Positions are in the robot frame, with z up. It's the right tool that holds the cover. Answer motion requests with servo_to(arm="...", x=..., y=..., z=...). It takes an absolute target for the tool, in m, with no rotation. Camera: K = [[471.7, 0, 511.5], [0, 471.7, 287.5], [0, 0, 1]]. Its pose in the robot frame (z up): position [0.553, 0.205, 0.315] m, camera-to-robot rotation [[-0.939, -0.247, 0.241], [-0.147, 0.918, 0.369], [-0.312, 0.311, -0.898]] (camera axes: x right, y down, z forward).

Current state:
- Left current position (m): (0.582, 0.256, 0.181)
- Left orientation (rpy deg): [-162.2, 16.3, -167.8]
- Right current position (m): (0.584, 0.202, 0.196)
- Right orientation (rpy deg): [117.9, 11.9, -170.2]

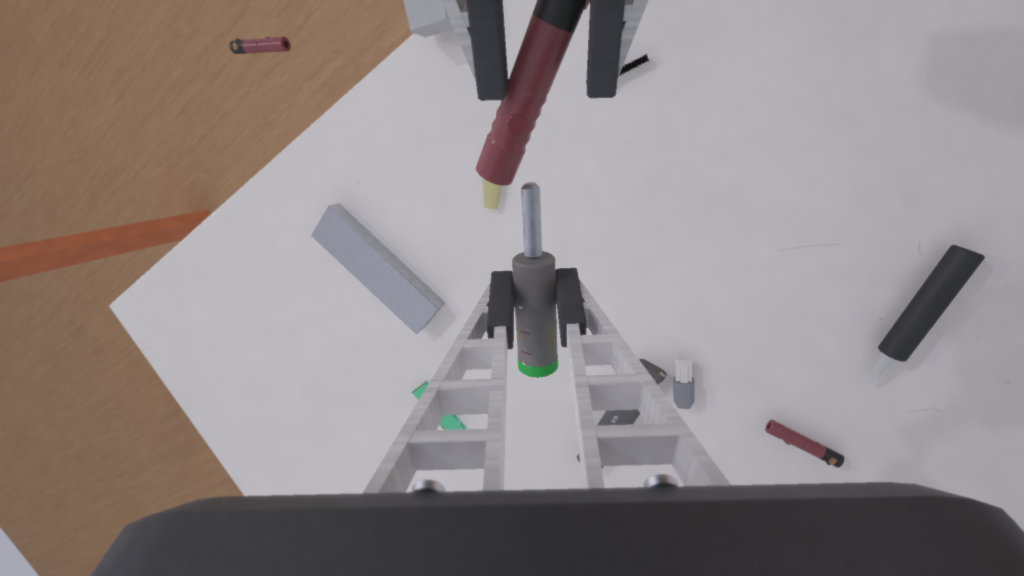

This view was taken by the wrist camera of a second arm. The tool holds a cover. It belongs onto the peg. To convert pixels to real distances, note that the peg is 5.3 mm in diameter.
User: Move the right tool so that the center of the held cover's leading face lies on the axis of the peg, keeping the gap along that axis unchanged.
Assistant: servo_to(arm="right", x=0.575, y=0.200, z=0.194)
